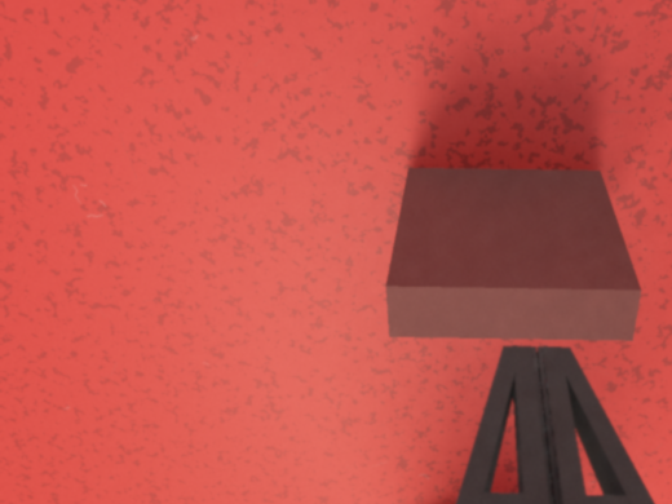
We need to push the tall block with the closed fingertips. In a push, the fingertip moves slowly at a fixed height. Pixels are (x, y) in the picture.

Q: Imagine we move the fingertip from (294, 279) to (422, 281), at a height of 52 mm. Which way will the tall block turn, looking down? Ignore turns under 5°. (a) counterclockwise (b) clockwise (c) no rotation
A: c
